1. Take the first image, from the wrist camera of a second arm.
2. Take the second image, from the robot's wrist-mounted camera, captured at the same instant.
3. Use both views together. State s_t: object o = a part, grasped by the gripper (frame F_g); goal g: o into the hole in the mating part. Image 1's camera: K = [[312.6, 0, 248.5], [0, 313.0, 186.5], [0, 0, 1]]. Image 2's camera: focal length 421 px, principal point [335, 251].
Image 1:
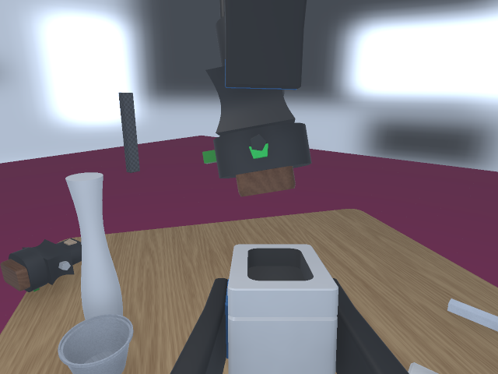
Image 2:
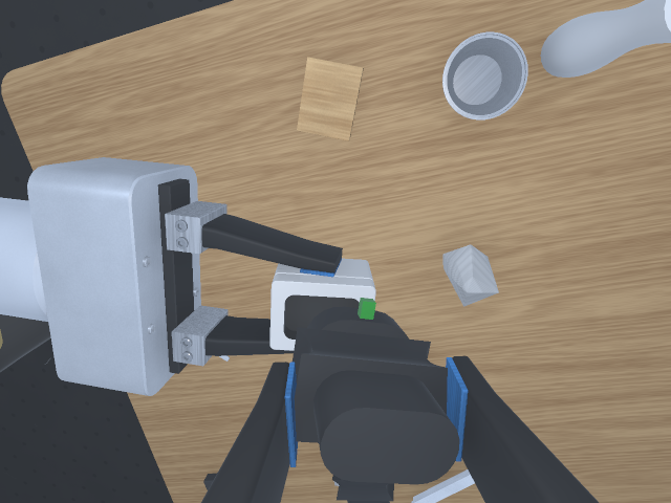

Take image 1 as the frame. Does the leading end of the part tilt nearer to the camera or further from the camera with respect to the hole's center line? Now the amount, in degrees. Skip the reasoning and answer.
6 degrees nearer

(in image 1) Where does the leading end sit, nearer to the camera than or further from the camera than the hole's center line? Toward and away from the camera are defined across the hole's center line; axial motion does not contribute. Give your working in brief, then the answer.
Image 1: leading end at [269, 191], hole at [277, 262]
Image 2: leading end at [348, 345], hole at [321, 319]
Let g be the gap along the axis, d the offset away from image 1's camera, and s the offset to the right in image 1
s ≈ -3.3 mm
In image 1 it looks 27.1 mm out along the axis: 0.94 g + 0.34 d + 0.01 s = 27.1
In image 2 it looks 10.3 mm across the axis (right is positive): 0.99 d - 0.12 s = 10.3
Solving: g = 25.2 mm, d = 10.0 mm
=> Further

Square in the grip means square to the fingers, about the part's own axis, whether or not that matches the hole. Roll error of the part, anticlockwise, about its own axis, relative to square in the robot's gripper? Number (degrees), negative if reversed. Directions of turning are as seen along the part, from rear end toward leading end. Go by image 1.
-11

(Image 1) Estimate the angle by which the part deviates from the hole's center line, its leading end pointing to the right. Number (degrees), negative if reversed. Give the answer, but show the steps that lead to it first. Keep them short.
Leading end at [269, 191]
30 mm back along its center line: [256, 115]
If it were straight, that would be at [269, 113]
The difference has a component of 12.9 px to the left
At about 2.58 px/mm, that's 12.9 / 2.58 = 5.0 mm
Its rear end leans asin(5.0 / 30) = 10° that way, so its leading end points to the right
=> 10

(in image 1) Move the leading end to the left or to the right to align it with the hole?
Right

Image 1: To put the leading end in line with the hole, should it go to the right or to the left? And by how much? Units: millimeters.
3.3 mm right

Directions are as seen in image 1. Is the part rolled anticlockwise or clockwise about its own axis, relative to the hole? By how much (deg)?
6 degrees clockwise

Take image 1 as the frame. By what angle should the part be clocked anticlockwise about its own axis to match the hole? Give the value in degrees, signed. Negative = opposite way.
6

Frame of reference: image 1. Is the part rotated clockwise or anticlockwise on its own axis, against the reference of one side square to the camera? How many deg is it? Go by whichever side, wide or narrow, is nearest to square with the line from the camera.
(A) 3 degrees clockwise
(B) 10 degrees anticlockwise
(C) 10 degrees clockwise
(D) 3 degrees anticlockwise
A

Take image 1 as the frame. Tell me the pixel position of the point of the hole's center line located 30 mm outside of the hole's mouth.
[278, 181]

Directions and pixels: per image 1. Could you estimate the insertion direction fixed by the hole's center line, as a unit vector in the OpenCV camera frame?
[0.00, 0.99, 0.12]

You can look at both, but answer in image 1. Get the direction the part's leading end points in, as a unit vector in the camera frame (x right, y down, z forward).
[0.16, 0.99, 0.01]

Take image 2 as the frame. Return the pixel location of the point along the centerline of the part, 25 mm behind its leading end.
[361, 375]

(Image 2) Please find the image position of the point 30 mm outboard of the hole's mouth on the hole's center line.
[320, 357]

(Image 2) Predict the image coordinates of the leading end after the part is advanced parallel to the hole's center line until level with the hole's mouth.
[345, 315]

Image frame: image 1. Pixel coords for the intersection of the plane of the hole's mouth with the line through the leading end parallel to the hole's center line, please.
[268, 253]

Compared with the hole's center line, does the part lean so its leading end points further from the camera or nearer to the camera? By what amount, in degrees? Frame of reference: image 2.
9 degrees further

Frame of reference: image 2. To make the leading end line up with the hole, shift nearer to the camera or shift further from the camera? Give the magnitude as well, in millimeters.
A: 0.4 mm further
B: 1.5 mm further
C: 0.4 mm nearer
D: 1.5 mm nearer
B
